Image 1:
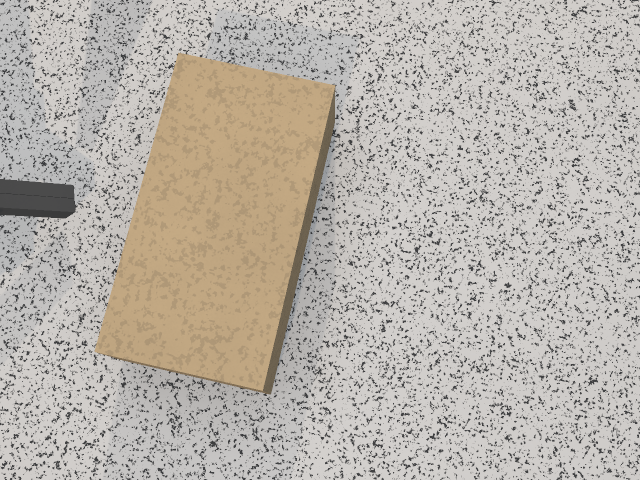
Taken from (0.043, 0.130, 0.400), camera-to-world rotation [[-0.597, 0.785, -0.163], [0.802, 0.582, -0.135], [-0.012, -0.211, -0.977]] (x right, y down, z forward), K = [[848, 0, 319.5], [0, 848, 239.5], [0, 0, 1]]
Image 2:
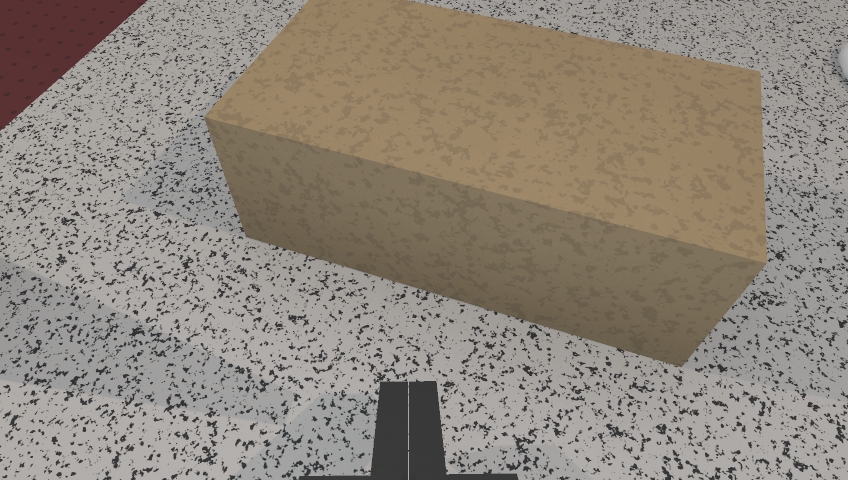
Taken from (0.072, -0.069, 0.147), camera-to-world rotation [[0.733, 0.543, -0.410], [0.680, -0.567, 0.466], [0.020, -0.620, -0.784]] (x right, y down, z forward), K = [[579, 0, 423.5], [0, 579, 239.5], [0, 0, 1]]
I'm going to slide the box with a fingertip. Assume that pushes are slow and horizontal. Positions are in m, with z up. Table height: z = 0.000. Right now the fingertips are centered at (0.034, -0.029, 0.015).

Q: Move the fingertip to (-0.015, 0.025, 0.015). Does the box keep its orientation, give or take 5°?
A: No
